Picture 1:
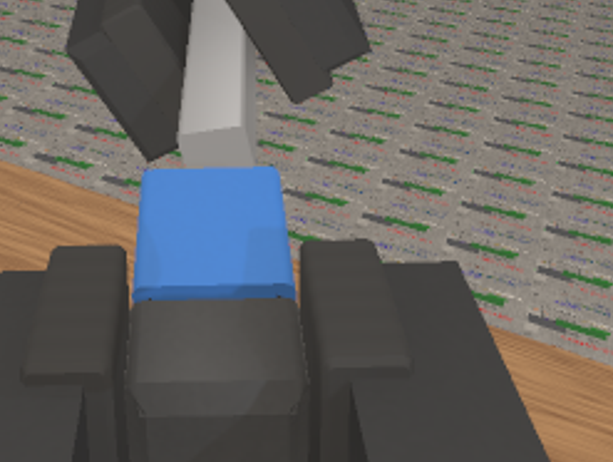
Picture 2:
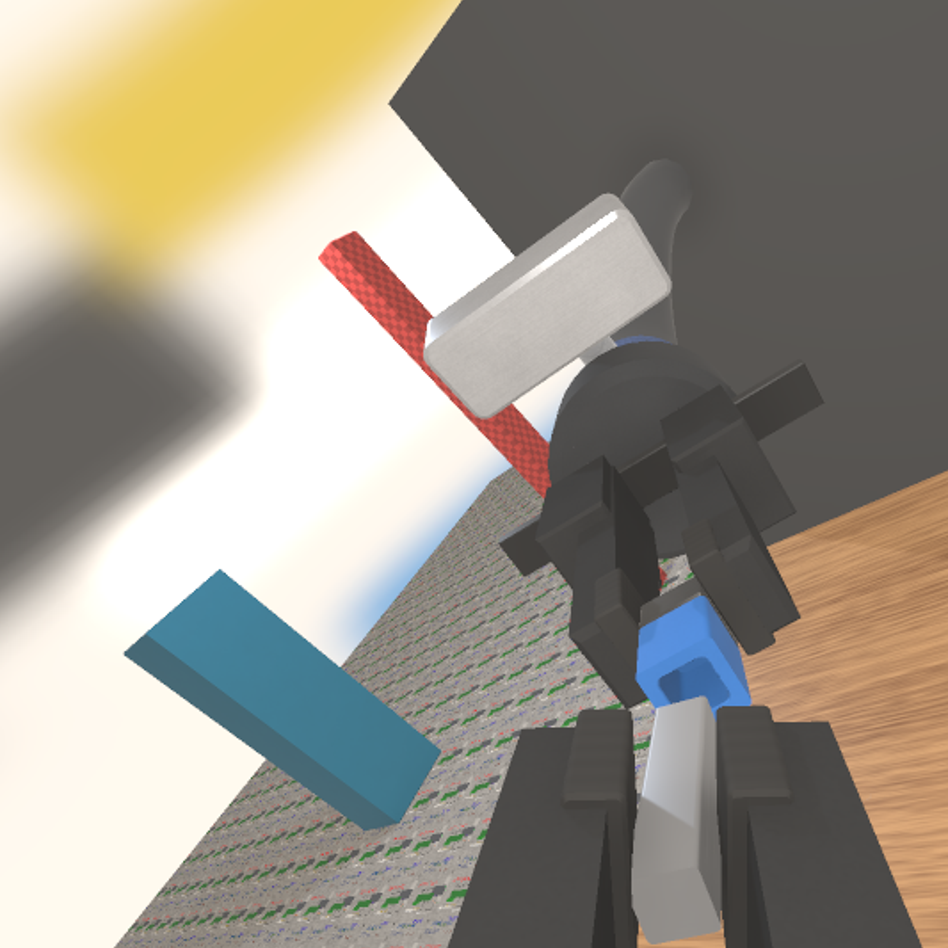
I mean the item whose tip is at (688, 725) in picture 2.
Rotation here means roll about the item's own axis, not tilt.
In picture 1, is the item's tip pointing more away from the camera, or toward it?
Toward
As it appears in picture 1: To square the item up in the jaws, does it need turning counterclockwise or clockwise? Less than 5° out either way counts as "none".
Counterclockwise
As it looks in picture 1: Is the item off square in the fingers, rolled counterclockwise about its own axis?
No
